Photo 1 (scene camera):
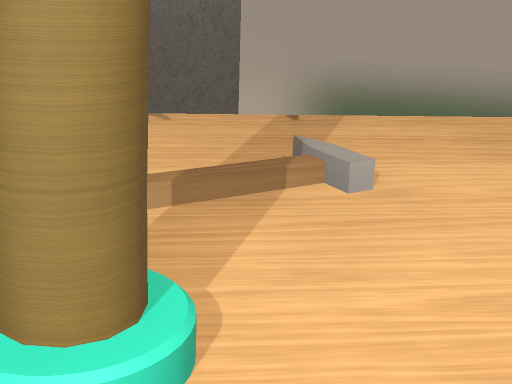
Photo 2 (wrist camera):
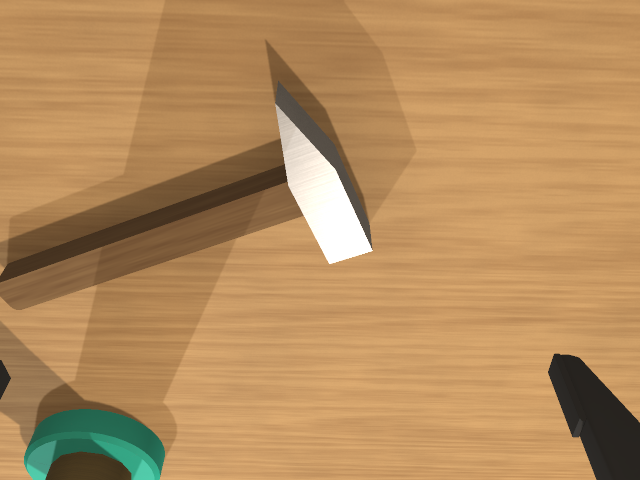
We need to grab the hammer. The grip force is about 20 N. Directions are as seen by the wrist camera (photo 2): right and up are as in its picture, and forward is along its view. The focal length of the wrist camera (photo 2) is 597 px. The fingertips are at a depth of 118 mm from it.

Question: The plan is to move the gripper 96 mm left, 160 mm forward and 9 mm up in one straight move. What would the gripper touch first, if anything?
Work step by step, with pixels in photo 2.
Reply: Path of the gripper's tip: [277, 365] to [95, 274]
Height above the table: 162 mm to 31 mm
Nothing is in the way.
Answer: Nothing
